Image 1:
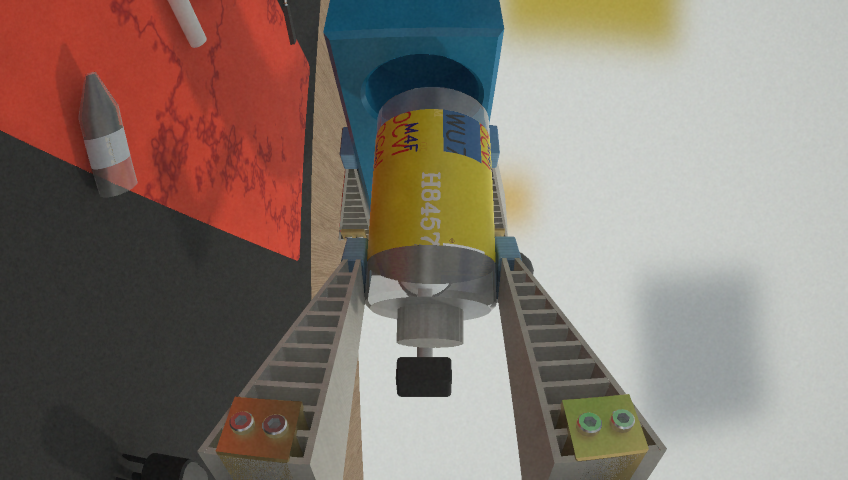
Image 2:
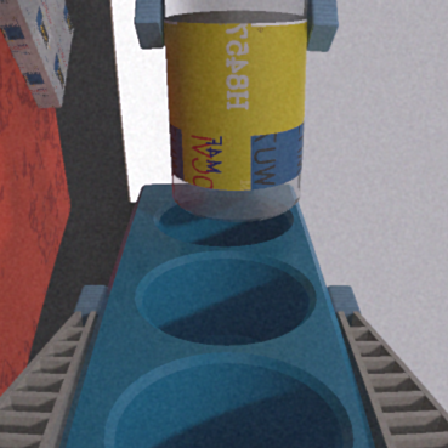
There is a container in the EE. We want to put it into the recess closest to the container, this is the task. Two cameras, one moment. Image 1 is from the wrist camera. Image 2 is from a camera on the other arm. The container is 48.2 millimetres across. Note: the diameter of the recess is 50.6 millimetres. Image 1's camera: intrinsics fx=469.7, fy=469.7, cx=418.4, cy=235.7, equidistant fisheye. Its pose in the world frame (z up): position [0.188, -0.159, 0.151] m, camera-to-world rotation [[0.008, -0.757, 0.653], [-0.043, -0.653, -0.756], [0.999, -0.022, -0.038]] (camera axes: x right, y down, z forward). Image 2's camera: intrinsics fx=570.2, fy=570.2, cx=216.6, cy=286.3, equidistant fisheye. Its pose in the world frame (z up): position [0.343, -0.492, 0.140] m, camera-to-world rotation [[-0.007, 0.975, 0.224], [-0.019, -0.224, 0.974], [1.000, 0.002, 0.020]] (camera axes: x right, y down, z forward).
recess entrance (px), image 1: (422, 97)
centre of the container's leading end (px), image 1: (433, 118)
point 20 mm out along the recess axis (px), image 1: (422, 133)
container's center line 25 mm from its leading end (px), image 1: (432, 168)
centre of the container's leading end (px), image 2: (236, 196)
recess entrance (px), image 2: (223, 215)
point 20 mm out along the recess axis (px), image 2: (224, 166)
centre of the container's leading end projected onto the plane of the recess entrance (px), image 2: (236, 219)
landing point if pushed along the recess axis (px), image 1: (432, 102)
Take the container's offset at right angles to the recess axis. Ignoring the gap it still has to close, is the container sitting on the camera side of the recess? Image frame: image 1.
No
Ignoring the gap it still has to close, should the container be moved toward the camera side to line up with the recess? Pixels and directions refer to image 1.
Yes
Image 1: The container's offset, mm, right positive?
4.7 mm
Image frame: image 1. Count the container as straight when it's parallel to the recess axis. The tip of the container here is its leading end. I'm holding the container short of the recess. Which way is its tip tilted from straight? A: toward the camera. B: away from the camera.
A
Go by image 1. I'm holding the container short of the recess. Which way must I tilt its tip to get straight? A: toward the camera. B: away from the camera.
B
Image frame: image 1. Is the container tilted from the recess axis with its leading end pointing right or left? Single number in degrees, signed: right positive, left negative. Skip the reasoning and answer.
+1
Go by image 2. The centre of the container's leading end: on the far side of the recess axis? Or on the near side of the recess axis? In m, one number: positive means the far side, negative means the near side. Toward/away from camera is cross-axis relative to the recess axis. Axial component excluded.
-0.0033
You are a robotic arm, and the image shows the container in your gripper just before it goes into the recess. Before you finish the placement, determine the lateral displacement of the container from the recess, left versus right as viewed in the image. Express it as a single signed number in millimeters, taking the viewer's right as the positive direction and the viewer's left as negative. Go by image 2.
+4.8 mm
